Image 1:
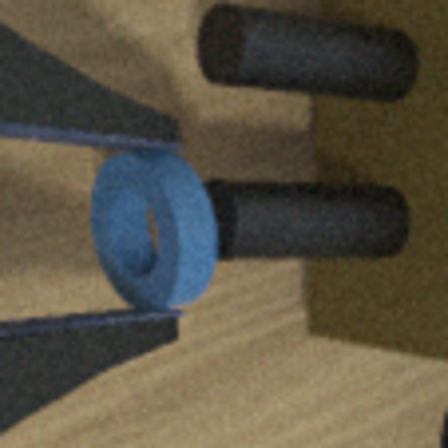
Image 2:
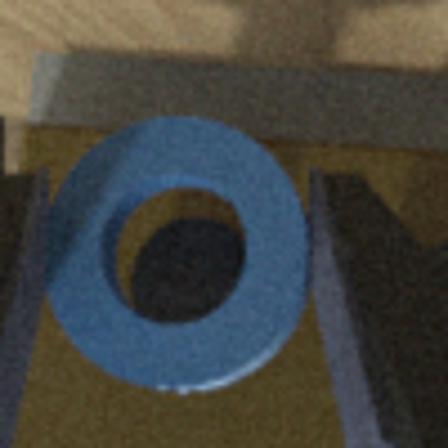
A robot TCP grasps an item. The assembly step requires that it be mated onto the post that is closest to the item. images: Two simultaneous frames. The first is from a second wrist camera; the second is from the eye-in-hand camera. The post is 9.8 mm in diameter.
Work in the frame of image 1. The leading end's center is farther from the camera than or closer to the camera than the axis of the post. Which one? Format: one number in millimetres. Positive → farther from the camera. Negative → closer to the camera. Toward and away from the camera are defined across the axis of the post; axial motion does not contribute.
+1
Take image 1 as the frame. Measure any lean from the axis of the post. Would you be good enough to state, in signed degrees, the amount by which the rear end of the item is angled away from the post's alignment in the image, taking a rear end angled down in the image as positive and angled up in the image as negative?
+10°
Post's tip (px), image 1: (212, 220)
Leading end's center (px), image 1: (171, 226)
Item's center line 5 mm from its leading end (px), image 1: (134, 233)
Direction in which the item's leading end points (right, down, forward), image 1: [0.70, -0.18, 0.69]
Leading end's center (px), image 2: (185, 257)
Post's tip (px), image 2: (195, 282)
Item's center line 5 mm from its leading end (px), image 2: (173, 248)
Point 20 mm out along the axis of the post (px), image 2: (199, 256)
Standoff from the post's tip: 5 mm
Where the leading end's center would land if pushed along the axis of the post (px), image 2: (185, 263)
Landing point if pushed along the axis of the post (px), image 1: (206, 226)
